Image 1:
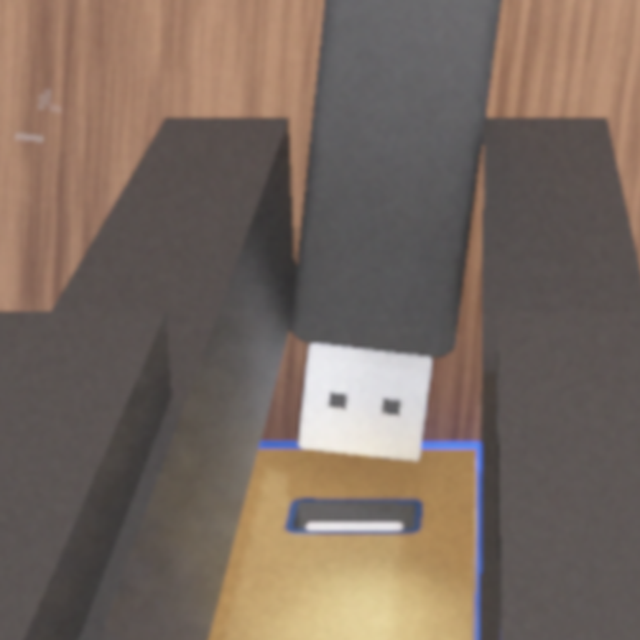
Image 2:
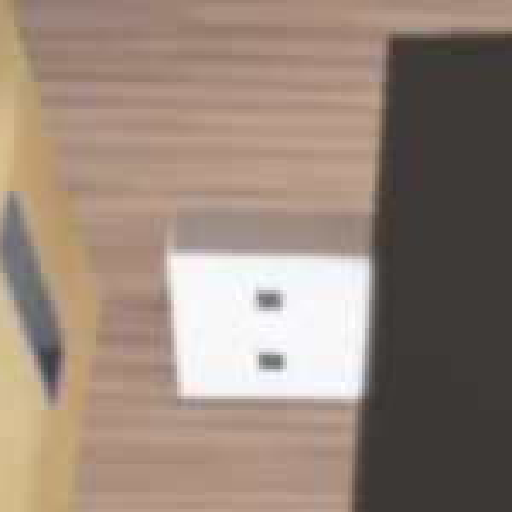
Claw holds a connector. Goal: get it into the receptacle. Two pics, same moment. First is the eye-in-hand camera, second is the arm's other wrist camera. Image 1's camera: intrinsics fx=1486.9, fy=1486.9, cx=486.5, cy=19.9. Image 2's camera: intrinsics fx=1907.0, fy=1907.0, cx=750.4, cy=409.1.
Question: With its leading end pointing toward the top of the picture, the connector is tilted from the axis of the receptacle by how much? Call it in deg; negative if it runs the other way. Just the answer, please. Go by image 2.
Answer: 4.9
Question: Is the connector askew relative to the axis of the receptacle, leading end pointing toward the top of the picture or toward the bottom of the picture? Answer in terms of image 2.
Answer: up
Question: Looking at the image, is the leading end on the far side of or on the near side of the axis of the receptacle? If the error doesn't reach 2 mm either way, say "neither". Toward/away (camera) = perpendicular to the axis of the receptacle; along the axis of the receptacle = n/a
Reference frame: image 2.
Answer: neither
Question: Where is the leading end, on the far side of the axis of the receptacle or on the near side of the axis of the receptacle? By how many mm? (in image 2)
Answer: far side, 0.3 mm
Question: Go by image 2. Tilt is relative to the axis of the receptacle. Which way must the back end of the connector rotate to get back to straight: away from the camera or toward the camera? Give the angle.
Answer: Toward the camera, 5.4°
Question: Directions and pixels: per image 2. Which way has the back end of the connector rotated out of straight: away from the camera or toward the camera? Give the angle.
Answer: Away from the camera, 5.4°
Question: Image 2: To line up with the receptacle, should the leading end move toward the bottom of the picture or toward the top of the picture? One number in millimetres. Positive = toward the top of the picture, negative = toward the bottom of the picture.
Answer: 0.7
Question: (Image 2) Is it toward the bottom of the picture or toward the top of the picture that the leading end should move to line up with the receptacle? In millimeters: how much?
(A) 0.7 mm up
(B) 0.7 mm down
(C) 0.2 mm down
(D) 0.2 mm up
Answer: A
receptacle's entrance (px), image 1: (355, 515)
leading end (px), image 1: (360, 443)
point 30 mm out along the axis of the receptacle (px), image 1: (348, 243)
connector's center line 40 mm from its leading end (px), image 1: (405, 64)
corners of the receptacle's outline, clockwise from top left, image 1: (298, 502), (416, 503), (413, 529), (292, 529)
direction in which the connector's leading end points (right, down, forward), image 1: [-0.13, 0.96, 0.24]
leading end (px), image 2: (175, 303)
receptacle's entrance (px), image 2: (32, 301)
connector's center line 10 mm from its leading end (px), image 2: (343, 306)
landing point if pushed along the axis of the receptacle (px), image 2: (34, 312)
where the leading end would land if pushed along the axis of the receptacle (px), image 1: (362, 517)
